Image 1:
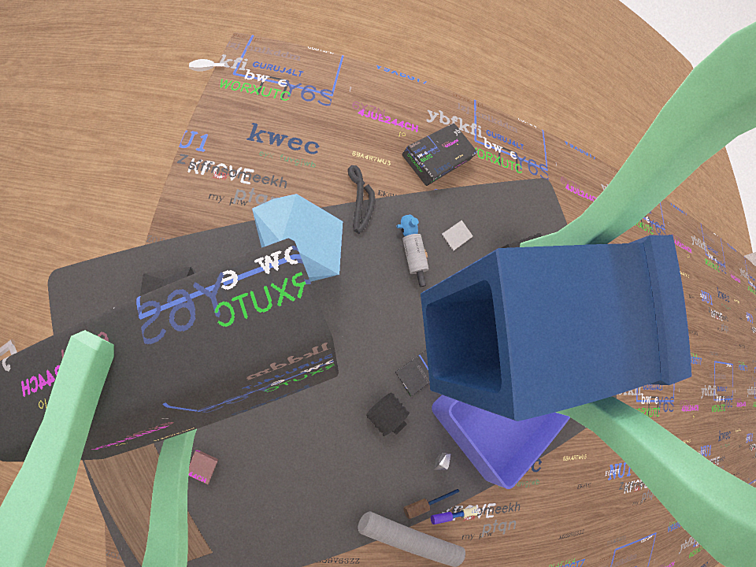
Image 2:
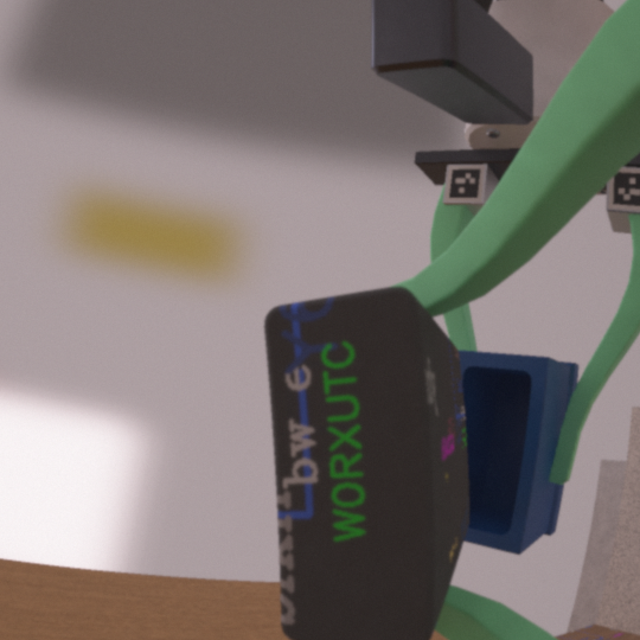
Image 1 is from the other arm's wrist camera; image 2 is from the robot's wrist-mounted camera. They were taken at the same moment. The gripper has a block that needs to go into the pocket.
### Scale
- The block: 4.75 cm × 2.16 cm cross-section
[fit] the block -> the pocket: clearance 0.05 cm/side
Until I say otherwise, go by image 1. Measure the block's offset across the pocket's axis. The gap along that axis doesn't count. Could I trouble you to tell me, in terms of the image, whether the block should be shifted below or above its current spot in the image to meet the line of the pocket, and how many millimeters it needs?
Below, 7.7 mm

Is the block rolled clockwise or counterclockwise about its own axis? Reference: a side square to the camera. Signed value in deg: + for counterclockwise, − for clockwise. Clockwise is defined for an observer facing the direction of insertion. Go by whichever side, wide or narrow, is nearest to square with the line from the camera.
16

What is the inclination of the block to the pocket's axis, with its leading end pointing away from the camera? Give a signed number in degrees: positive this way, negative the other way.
1

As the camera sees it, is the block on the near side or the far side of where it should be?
the near side

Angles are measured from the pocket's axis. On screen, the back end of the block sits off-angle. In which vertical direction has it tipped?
Down

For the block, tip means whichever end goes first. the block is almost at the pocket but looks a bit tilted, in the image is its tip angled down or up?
its tip is angled up.

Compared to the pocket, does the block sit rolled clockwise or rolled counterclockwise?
Counterclockwise
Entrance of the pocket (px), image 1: [455, 339]
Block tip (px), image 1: [320, 320]
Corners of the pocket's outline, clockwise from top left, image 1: [425, 305], [489, 277], [502, 395], [432, 378]
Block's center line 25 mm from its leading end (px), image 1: [220, 358]
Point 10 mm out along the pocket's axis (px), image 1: [416, 344]
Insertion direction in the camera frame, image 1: [0.99, -0.07, 0.15]
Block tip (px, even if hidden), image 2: [425, 440]
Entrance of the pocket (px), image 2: [488, 450]
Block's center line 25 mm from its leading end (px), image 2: [411, 447]
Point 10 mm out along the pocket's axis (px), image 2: [478, 452]
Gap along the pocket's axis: 32.4 mm
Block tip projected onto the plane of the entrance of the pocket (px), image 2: [467, 436]
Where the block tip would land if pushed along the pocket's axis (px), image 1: [455, 308]

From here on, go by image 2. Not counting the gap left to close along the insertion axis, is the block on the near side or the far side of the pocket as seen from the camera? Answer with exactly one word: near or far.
far

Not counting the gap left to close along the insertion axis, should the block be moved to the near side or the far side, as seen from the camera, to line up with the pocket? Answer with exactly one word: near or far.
near
